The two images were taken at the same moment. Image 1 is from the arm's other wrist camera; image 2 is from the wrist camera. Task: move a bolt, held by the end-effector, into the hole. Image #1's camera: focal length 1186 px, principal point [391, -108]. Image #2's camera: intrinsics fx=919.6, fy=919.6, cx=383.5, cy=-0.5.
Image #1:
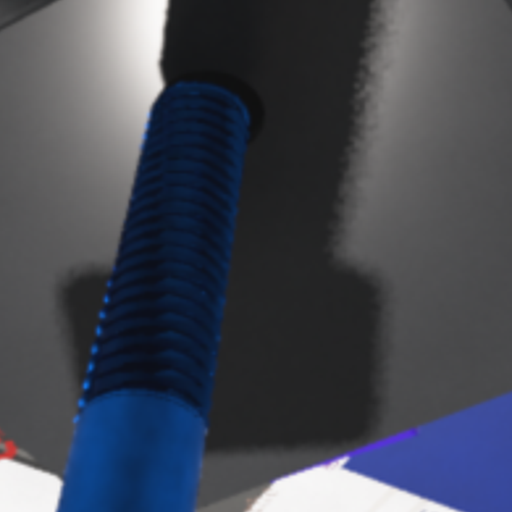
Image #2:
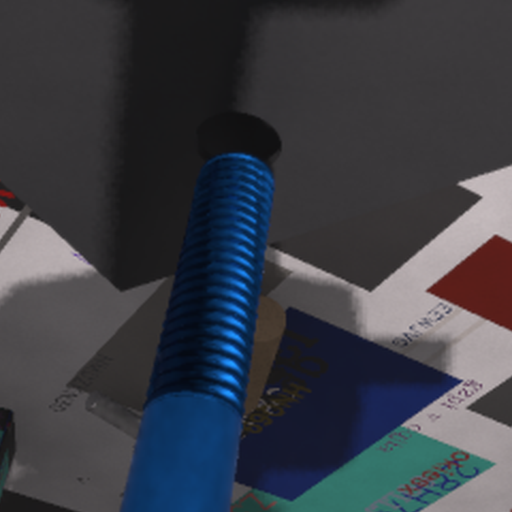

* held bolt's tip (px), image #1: [200, 115]
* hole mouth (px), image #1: [210, 113]
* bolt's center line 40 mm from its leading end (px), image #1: [140, 431]
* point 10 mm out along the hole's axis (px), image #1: [199, 171]
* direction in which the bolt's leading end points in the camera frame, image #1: [0.00, -0.56, 0.83]
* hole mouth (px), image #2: [237, 143]
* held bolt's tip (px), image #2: [237, 178]
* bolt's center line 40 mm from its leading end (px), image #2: [191, 424]
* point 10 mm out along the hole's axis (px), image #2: [228, 193]
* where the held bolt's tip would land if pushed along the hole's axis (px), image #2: [240, 158]
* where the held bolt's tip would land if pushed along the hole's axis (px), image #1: [204, 92]

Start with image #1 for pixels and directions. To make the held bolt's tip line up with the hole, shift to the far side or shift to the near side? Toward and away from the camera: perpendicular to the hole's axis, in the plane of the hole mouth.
far side

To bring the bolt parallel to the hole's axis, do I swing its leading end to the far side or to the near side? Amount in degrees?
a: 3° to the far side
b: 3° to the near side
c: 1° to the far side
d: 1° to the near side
a

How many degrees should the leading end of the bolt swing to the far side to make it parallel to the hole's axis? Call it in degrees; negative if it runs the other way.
+3
